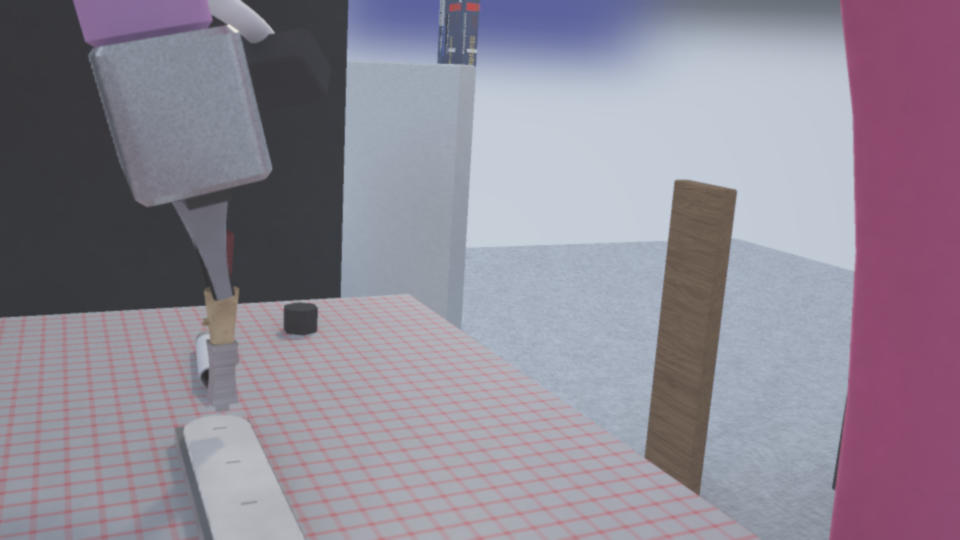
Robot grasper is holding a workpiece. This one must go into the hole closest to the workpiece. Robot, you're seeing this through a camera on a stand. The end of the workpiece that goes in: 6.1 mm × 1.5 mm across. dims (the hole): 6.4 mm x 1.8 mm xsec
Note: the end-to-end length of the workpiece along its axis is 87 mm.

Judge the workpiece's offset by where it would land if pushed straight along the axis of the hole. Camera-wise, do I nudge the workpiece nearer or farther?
farther
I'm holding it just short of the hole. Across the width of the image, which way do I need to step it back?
To the left.
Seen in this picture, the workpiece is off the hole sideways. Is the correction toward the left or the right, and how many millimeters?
Toward the left, 1 mm
